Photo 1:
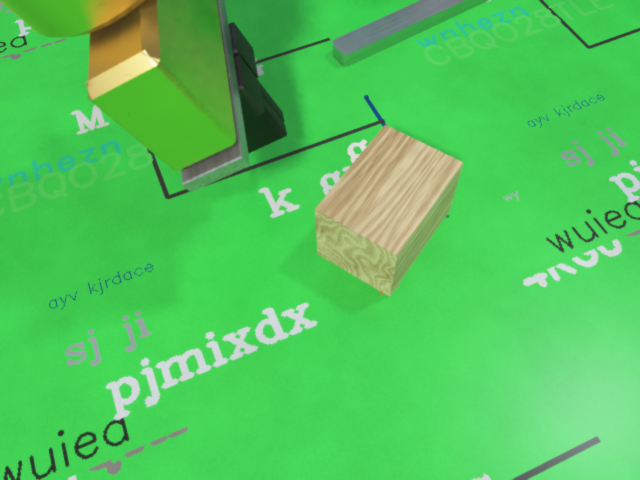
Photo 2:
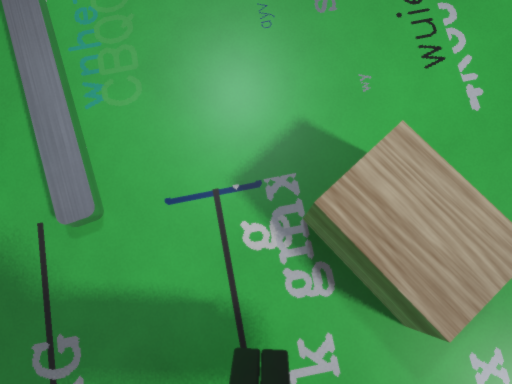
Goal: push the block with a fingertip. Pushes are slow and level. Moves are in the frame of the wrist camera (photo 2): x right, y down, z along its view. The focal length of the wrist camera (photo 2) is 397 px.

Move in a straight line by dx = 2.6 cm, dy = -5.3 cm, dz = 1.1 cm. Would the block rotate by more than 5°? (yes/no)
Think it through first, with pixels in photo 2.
The push goes from (260, 378) to (339, 197).
In photo 2, it goes mostly up.
The center of mass is at (403, 231). Projected to the push's height, it's at (412, 228).
The push's line passes left of the center of mass.
Pushing up, left of the center of mass, turns it clockwise.
Answer: yes
